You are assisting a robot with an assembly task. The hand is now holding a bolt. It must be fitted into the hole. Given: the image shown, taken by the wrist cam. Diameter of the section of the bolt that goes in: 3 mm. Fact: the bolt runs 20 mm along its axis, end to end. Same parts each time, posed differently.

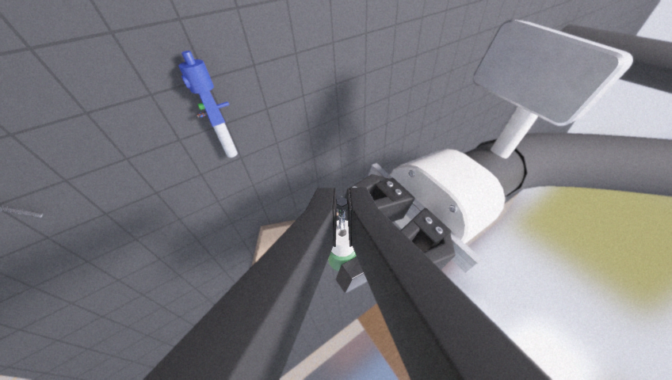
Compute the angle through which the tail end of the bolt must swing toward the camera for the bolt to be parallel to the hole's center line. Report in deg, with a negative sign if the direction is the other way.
3

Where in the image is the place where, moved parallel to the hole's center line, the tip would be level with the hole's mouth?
(341, 228)

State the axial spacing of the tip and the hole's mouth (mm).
1.1

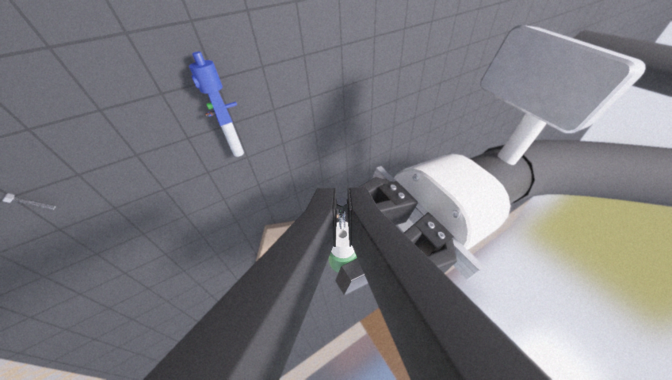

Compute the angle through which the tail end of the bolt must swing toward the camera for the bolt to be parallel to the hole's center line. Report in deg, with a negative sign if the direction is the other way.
2

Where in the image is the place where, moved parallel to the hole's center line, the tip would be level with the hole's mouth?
(342, 229)

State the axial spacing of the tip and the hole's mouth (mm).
2.2

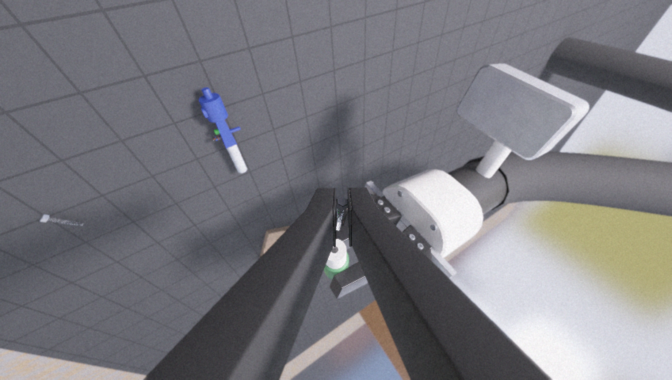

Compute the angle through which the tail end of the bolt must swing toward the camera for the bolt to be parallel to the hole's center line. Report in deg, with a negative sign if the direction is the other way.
5

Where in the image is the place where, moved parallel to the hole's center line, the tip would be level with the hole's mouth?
(338, 250)

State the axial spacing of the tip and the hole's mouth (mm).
28.6

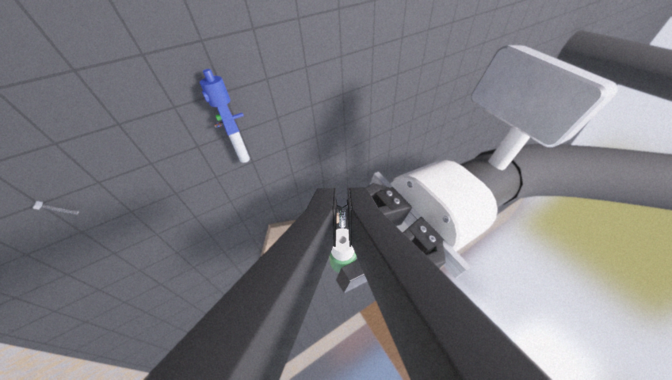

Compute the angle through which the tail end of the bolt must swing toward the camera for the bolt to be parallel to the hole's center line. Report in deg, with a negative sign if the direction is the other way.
0

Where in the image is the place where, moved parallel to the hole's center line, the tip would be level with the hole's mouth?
(342, 239)

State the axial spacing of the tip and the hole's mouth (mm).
16.8

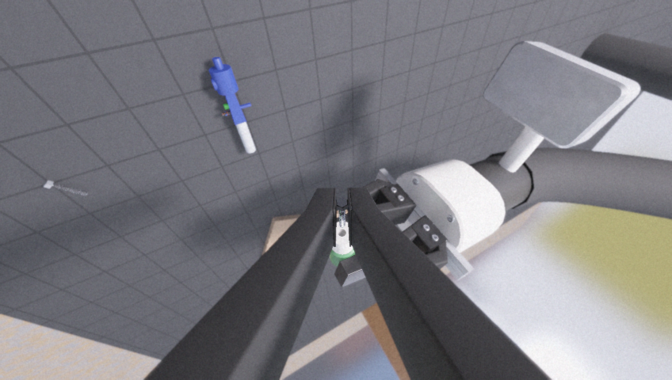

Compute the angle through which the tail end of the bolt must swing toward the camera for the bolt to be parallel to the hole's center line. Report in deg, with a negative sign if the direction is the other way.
0

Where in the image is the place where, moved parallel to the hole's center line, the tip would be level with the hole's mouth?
(342, 236)

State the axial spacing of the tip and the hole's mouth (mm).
12.8

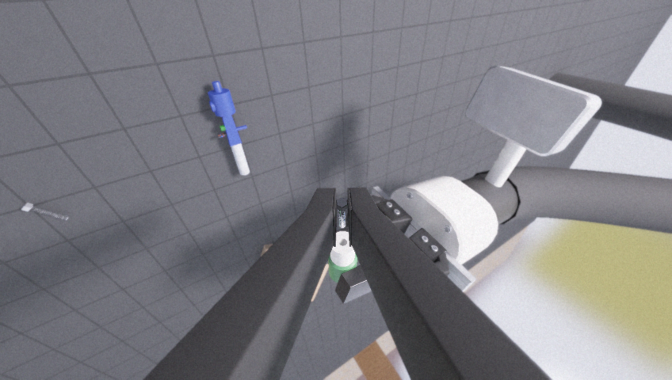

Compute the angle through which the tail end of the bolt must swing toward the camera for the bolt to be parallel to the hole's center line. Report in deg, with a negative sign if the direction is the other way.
-9

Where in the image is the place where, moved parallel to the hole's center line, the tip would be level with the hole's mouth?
(341, 240)

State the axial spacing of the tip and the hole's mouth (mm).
13.5

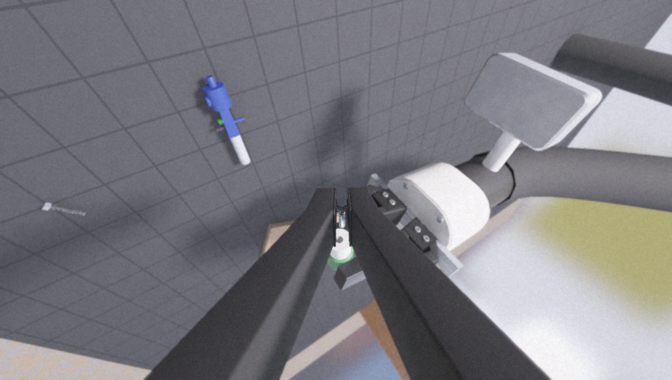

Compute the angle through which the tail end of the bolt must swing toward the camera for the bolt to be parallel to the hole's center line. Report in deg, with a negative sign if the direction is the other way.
0

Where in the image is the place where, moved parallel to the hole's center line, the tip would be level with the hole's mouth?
(342, 244)

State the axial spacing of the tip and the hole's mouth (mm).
22.5

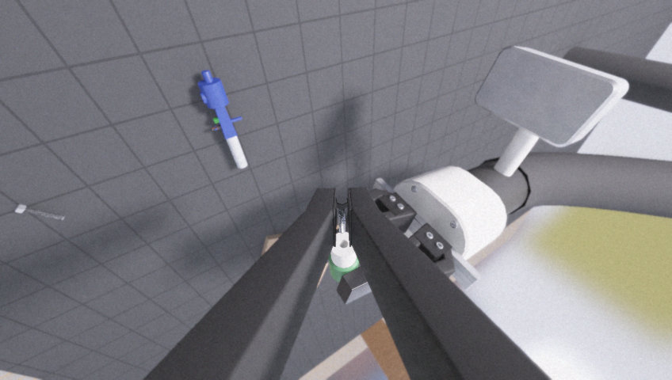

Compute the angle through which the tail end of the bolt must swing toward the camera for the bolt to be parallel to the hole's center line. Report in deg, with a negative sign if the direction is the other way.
8

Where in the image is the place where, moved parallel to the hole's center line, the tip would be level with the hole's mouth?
(342, 240)

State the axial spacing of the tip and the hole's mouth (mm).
9.4
